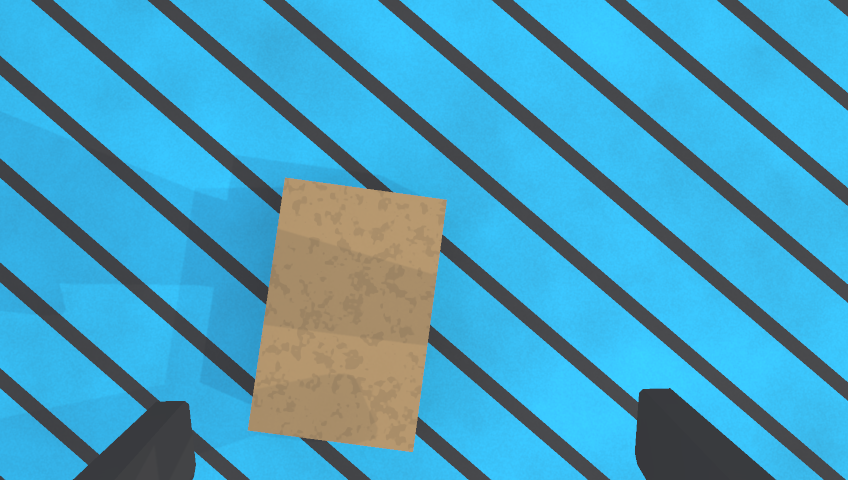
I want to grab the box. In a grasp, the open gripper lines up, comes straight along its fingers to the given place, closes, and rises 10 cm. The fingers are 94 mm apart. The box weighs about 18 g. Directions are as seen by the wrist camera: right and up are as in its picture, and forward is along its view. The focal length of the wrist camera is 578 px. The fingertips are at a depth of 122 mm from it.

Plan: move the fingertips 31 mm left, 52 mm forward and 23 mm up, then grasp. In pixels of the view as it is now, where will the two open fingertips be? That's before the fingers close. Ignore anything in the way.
(159, 301) and (472, 294)

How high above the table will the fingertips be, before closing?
12 mm

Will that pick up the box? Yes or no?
Yes

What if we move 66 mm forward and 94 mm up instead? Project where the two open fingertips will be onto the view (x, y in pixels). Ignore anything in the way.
(273, 74) and (562, 70)

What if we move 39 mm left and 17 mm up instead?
(7, 353) and (454, 342)

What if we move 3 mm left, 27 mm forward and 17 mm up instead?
(220, 333) and (586, 324)

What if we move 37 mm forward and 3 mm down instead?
(246, 402) and (587, 393)
